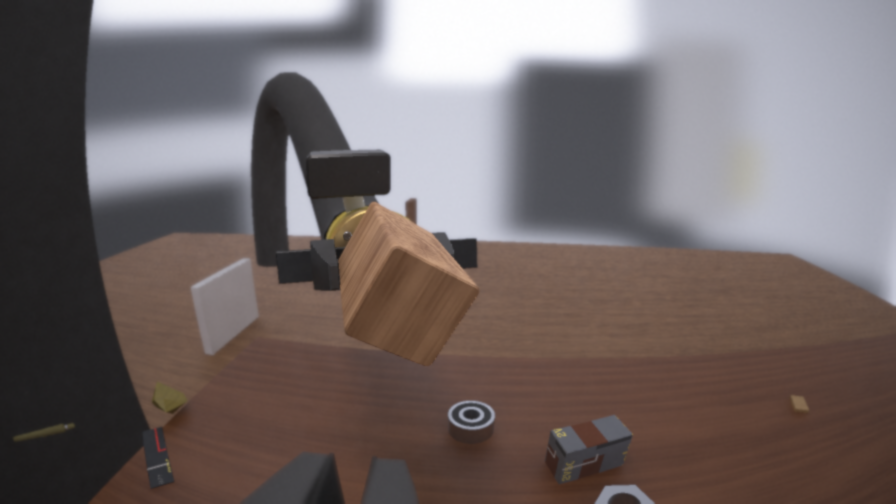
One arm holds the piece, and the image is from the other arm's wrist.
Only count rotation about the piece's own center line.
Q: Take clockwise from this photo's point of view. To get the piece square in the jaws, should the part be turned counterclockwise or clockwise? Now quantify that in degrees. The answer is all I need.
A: 31° counterclockwise

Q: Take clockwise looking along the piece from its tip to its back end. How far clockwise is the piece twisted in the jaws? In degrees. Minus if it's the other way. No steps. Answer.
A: 31

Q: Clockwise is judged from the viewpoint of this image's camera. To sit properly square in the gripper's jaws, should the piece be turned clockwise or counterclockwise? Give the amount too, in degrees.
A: 31° counterclockwise

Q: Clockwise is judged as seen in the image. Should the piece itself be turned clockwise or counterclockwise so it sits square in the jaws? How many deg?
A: 31° counterclockwise
